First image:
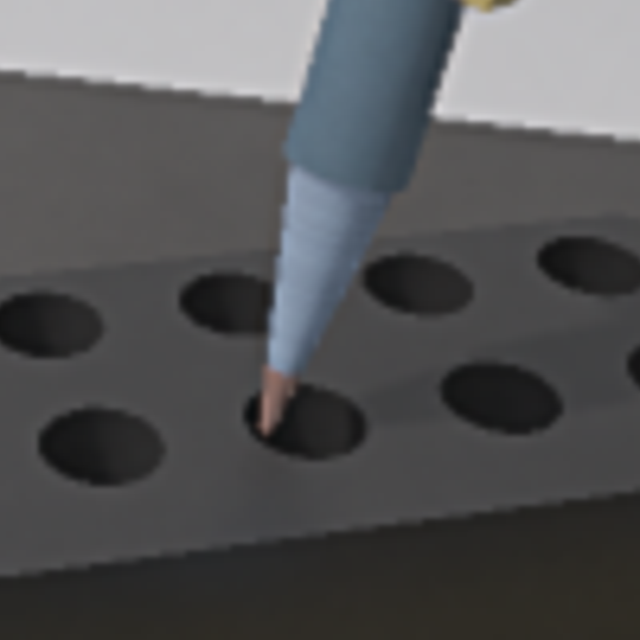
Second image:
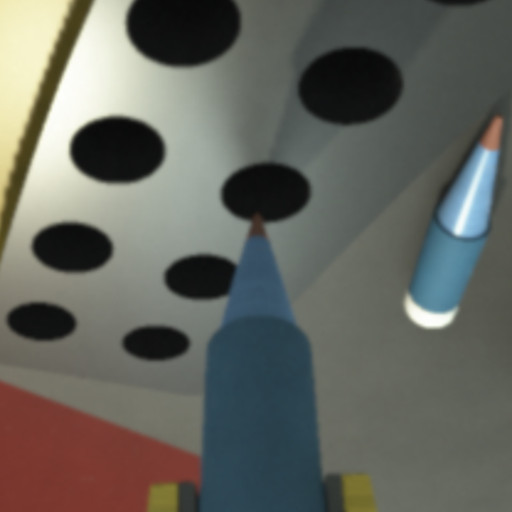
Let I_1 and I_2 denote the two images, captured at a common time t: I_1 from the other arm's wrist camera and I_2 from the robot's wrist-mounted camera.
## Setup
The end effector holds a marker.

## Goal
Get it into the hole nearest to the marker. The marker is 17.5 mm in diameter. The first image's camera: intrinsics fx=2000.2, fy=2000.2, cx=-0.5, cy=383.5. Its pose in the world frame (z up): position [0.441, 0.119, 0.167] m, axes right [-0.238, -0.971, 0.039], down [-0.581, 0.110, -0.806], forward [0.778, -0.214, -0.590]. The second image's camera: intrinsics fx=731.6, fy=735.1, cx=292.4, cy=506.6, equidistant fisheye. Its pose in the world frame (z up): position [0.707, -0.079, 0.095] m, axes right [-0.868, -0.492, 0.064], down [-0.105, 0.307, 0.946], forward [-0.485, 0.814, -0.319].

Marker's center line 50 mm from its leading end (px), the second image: (259, 398)
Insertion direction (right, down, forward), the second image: [-0.06, -0.95, 0.32]
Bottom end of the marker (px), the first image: (266, 429)
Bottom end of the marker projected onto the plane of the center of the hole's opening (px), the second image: (256, 215)
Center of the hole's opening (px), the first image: (305, 421)
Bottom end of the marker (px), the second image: (257, 218)
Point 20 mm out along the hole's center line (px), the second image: (270, 273)

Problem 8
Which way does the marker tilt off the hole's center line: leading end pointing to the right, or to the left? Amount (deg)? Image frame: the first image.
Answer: Left, 8°

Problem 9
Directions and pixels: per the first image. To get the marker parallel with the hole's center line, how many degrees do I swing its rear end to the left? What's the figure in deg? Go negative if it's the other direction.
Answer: 8

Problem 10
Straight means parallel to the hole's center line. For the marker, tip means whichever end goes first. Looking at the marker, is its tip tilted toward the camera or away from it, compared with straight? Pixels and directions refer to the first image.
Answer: toward

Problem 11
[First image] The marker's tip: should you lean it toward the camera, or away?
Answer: away
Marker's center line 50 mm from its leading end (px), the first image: (367, 98)
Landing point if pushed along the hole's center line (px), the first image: (265, 432)
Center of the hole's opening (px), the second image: (265, 194)
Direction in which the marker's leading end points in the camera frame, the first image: [-0.21, 0.89, 0.41]
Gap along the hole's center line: 1 mm

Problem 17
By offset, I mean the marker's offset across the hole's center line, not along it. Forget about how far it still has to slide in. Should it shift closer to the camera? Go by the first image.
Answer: No

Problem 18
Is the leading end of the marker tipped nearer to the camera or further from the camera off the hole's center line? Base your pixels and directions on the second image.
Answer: Further
